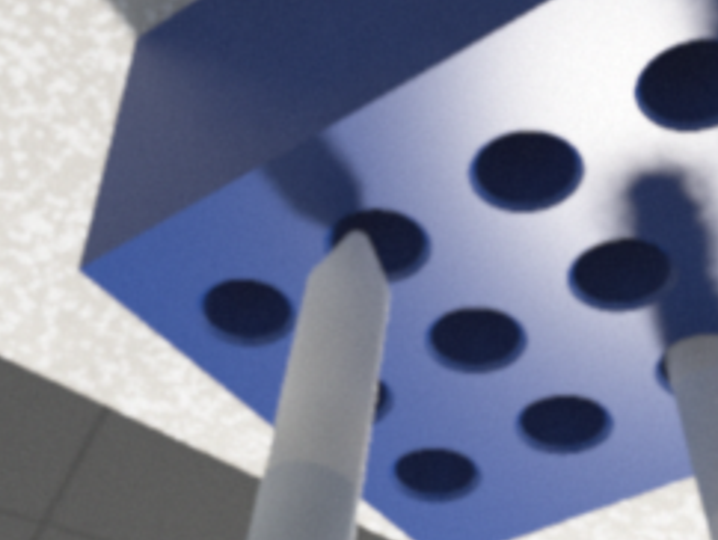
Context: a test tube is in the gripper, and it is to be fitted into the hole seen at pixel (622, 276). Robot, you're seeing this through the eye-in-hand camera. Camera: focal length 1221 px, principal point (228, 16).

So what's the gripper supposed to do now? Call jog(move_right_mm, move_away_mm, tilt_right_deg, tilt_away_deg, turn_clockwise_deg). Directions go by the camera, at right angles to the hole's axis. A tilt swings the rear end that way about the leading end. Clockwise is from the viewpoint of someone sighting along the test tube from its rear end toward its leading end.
jog(32.7, 10.7, 7, 5, 0)
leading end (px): (357, 239)
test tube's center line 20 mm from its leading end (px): (335, 356)
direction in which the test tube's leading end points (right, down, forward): [0.21, -0.53, 0.82]
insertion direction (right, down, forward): [0.09, -0.58, 0.81]
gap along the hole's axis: 0.3 mm
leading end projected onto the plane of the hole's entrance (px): (357, 237)
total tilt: 8°
